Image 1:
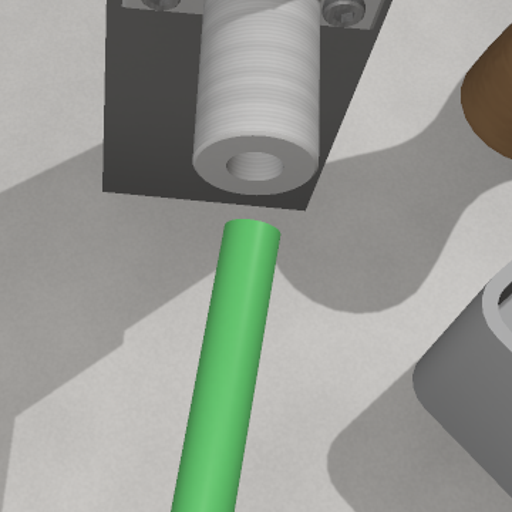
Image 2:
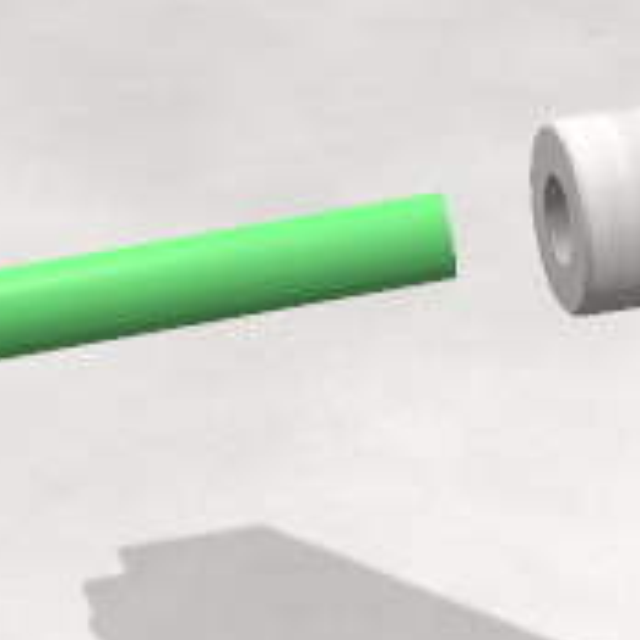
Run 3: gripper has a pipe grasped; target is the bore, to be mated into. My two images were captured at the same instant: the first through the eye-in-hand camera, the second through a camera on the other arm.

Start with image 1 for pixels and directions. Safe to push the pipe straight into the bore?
Not yet. Swing the pipe's rear end 7 degrees to the right and 5 degrees toward the viewer, pivoting on its leading end. Then slide it straight in.
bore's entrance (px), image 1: (254, 166)
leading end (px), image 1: (252, 230)
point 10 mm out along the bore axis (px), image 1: (251, 242)
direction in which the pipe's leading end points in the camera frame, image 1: [0.21, -0.92, 0.34]
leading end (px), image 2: (447, 235)
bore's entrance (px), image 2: (557, 219)
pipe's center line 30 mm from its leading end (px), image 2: (42, 307)
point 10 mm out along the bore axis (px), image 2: (428, 237)
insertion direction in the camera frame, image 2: [0.94, -0.13, 0.30]
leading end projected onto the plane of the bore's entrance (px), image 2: (557, 219)
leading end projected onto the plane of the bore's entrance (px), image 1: (255, 166)
